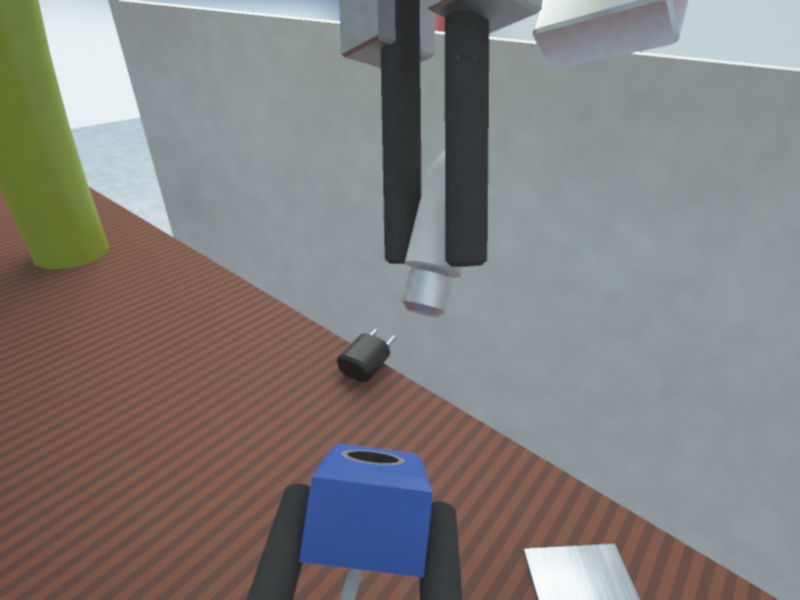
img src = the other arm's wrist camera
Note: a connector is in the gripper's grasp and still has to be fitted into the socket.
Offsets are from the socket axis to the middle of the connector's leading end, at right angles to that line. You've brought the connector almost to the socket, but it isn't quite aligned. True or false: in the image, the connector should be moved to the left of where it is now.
True

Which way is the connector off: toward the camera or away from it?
Away from the camera, 9.2 mm.

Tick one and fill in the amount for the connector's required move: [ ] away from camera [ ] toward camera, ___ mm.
Toward camera, 9.2 mm

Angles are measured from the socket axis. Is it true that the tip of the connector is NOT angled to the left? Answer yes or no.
no

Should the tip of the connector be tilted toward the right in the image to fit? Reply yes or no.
yes
